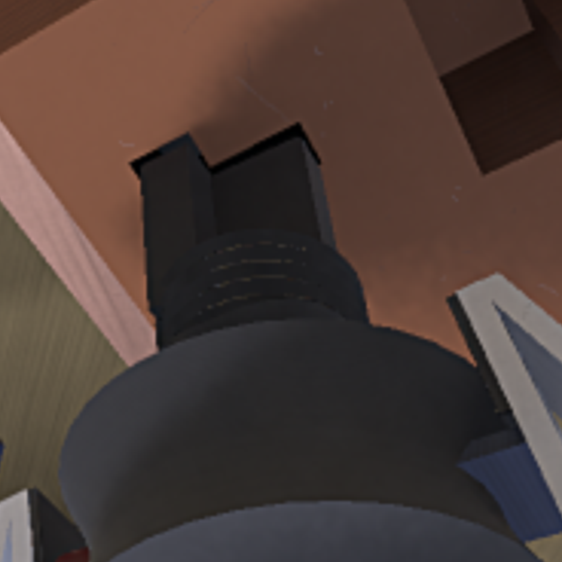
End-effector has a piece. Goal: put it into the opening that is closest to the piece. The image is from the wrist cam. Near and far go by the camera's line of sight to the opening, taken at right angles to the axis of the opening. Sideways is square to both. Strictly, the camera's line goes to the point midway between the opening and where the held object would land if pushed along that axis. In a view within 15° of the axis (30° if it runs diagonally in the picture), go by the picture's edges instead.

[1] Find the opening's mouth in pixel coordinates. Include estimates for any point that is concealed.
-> [235, 180]
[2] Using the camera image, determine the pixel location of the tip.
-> [240, 181]
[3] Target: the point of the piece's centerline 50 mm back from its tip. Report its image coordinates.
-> [285, 510]
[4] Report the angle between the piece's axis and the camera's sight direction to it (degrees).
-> 40 degrees
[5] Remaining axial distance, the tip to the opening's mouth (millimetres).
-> 3 mm
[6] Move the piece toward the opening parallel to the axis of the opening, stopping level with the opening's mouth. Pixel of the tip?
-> [235, 166]
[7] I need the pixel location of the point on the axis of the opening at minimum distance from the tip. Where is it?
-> [240, 195]
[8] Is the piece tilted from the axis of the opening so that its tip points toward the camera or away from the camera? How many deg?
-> toward, 1 degree
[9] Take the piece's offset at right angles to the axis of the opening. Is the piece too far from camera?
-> No
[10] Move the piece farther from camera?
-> Yes
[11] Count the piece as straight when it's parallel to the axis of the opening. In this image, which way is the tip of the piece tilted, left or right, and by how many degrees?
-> Right, 6 degrees
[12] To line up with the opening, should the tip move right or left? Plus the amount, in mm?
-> left, 1 mm
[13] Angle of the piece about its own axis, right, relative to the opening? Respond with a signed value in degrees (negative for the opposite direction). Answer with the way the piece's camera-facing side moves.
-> -2
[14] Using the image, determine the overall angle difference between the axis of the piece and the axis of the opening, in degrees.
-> 6 degrees
